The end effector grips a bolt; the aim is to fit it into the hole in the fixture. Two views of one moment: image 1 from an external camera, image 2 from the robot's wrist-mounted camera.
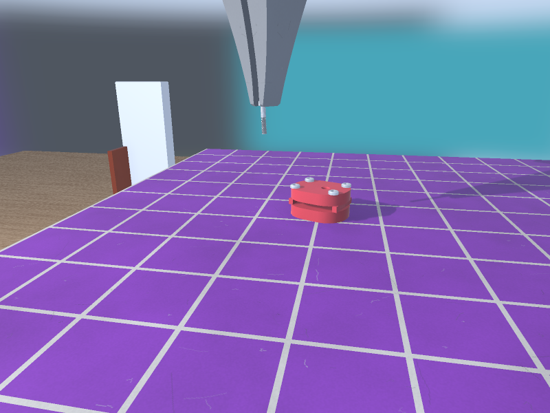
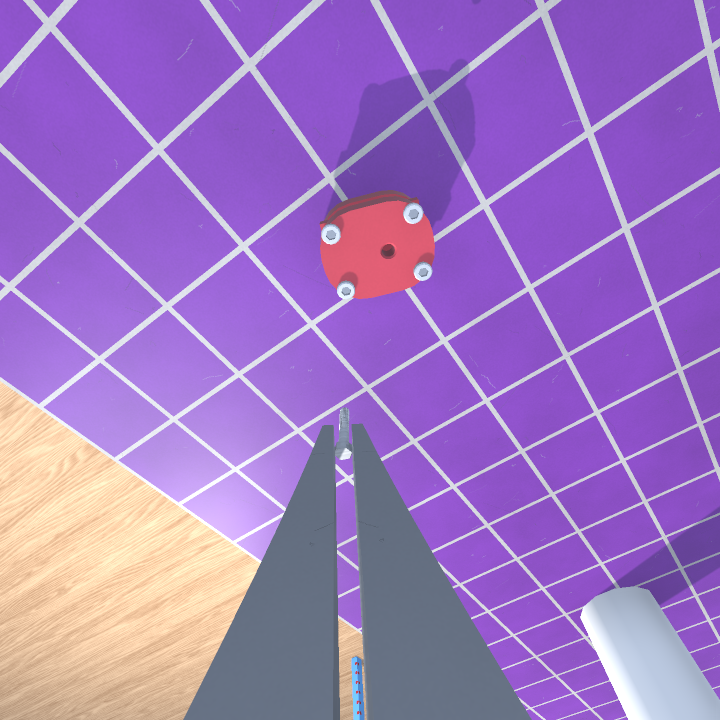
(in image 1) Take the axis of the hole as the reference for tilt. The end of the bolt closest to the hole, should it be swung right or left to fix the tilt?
It should be swung left.

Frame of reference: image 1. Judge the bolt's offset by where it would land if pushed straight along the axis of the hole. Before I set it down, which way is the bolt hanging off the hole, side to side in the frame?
Left

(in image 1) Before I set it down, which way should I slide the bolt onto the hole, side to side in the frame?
Right

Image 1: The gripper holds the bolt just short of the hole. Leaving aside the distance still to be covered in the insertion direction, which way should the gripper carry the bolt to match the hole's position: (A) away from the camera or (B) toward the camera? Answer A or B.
A

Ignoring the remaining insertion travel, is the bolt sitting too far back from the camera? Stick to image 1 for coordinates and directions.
No.
